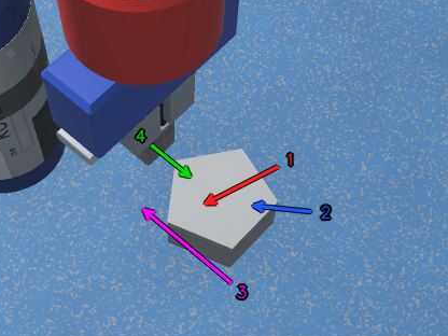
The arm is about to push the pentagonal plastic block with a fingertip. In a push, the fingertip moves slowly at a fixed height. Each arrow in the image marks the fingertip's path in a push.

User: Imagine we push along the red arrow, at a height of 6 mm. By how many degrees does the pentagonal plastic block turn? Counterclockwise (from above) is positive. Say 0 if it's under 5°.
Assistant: 29
